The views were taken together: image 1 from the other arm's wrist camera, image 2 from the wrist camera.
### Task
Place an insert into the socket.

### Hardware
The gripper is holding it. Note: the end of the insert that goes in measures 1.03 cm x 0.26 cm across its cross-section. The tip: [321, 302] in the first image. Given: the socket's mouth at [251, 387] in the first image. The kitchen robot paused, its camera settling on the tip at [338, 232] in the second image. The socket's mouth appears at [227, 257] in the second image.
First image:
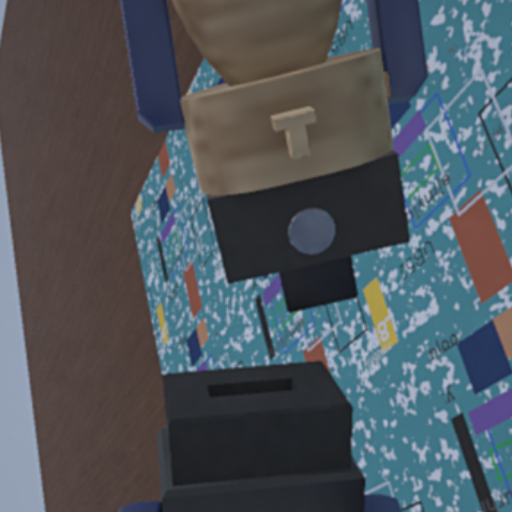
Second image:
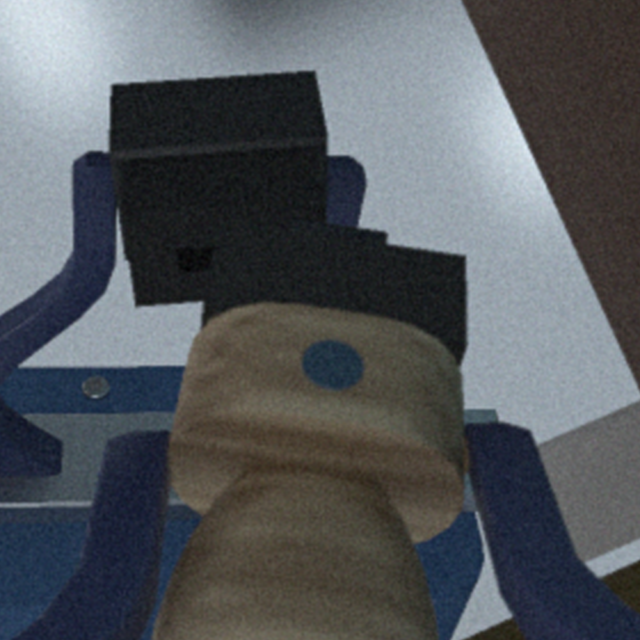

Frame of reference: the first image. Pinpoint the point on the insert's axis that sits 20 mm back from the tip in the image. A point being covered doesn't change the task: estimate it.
[294, 163]
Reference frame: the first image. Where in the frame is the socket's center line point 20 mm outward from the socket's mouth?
[247, 238]
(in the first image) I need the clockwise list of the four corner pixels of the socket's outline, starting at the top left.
[206, 385], [292, 377], [298, 389], [209, 397]
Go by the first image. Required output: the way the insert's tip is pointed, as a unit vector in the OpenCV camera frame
[0.23, 0.89, 0.40]
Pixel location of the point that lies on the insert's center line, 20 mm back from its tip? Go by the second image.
[323, 381]
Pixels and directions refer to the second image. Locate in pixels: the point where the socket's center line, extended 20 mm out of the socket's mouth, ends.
[237, 393]
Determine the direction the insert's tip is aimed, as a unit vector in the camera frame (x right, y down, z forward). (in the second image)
[0.11, -0.67, 0.74]
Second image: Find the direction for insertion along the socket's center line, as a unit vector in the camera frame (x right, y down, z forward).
[-0.09, -0.66, 0.75]
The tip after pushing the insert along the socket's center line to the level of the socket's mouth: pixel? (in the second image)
[329, 185]
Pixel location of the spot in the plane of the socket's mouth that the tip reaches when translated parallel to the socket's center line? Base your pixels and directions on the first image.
[321, 352]
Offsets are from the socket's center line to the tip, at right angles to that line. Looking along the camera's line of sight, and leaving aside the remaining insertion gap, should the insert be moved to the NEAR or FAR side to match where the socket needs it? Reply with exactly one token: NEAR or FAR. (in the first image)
NEAR
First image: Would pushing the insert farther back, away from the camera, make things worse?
Yes
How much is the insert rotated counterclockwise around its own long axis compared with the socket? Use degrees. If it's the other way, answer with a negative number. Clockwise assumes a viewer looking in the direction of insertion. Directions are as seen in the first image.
-6.8
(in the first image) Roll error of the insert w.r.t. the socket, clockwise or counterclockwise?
Clockwise
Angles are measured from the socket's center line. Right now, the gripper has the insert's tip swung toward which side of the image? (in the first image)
Right
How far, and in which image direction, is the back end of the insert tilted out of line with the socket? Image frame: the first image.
11.1° to the left
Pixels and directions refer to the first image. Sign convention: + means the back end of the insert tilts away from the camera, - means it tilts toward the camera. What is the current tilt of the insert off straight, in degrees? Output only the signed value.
-2.7
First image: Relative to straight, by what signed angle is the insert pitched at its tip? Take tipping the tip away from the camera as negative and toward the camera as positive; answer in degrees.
-2.7°
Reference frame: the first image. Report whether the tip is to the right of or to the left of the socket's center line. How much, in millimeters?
10 mm right
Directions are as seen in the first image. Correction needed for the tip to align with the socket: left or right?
Left
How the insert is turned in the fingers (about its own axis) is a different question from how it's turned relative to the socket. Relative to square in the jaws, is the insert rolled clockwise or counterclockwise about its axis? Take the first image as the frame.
Clockwise
